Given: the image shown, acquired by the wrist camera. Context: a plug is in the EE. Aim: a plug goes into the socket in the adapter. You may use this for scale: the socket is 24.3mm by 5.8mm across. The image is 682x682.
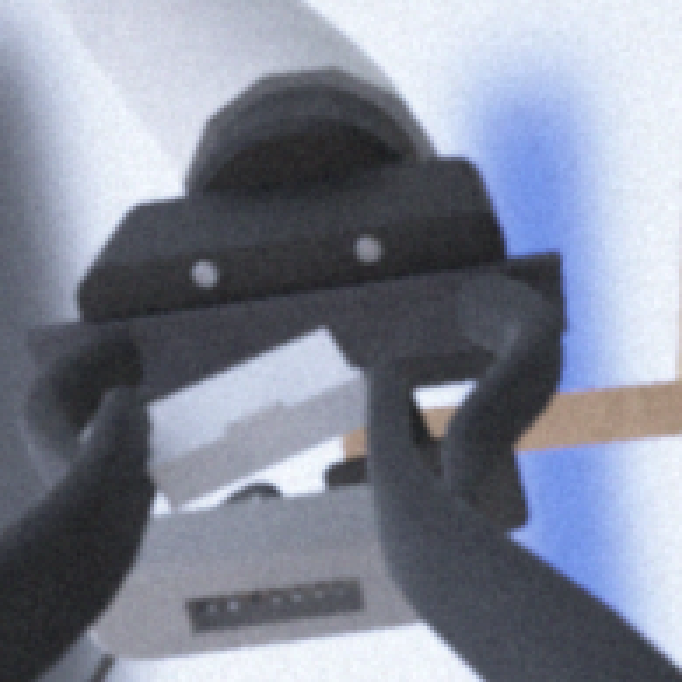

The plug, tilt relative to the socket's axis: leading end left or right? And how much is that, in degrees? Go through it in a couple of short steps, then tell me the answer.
Leading end at (242, 386)
10 mm back along its center line: (256, 420)
If it were straight, that would be at (234, 420)
The difference has a component of 21.4 px right
At about 8.76 px/mm, that's 21.4 / 8.76 = 2.4 mm
Its rear end leans asin(2.4 / 10) = 14° that way, so its leading end points left
Answer: left, 14 deg
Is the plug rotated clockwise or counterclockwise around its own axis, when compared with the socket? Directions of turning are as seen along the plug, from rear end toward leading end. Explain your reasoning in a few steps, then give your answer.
Across its leading end, its midline runs from (151, 426) to (331, 346)
Matched to the socket, that would run from (145, 410) to (336, 363)
So it's rolled about 11° counterclockwise
Answer: counterclockwise
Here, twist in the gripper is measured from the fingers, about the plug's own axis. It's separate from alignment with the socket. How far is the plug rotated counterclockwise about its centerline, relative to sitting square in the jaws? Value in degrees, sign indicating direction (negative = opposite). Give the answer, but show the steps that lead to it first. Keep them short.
Across its leading end, its midline runs from (151, 426) to (331, 346)
Square in the fingers, that would run from (144, 407) to (337, 366)
So it's rolled about 13° counterclockwise
Answer: +13
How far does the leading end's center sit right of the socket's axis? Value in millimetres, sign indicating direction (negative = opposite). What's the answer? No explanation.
-8.6
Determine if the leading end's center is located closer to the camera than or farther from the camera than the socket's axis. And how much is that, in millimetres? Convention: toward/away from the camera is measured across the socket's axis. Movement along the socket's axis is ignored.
closer, 32.8 mm
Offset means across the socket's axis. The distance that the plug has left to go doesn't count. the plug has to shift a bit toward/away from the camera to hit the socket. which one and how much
away, 32.8 mm
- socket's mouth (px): (275, 605)
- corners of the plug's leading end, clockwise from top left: (141, 408), (324, 327), (339, 365), (161, 444)
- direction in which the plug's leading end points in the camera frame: [-0.27, -0.45, 0.85]
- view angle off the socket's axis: 33 deg
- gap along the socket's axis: 3.0 mm
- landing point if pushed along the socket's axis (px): (244, 376)
